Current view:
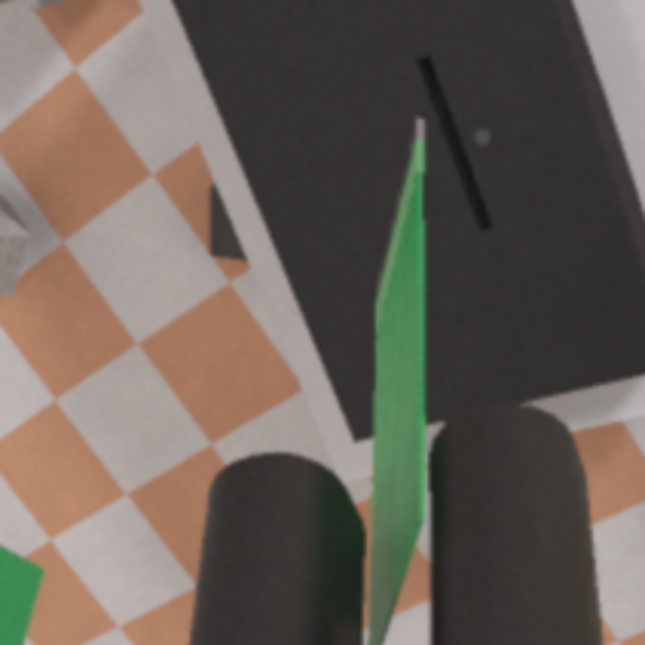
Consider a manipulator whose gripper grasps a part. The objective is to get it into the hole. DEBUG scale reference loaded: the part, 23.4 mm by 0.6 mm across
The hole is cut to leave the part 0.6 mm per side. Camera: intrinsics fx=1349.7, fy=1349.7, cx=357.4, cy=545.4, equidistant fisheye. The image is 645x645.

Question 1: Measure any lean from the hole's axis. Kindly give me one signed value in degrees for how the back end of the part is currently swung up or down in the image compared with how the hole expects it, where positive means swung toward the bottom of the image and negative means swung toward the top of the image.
+19°

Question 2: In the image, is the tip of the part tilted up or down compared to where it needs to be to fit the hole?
up

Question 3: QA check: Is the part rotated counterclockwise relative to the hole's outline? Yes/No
No

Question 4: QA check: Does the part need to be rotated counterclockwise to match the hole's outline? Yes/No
Yes

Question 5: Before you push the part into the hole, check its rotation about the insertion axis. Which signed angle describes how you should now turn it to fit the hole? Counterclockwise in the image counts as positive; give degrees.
+35°

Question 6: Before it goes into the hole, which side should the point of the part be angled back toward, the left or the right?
It should be angled back toward the right.

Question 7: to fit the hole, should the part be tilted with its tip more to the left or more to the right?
right

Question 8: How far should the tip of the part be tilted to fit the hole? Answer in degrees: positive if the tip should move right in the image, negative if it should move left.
+14°

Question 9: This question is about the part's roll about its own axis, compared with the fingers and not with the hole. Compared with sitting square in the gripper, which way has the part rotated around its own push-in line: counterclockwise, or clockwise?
It has rotated clockwise, by 28 degrees.

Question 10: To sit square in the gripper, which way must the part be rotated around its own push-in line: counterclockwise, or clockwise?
It must be rotated counterclockwise, by 28 degrees.
